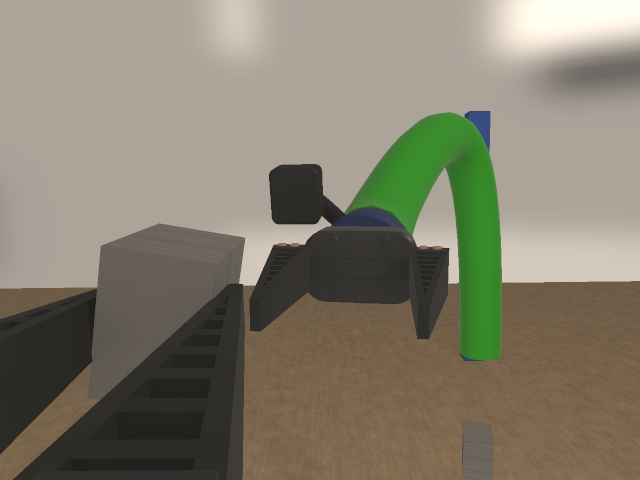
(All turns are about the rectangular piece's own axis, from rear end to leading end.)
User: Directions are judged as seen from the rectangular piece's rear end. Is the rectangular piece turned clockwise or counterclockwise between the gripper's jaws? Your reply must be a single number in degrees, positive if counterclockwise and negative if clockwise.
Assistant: -10

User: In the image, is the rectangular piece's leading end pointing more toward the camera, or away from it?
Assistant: away

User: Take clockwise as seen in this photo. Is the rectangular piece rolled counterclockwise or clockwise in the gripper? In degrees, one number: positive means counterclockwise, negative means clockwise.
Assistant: -10

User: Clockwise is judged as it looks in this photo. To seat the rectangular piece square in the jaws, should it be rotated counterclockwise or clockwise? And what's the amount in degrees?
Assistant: 10 deg counterclockwise

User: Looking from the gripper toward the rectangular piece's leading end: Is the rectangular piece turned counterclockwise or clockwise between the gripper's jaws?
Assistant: clockwise
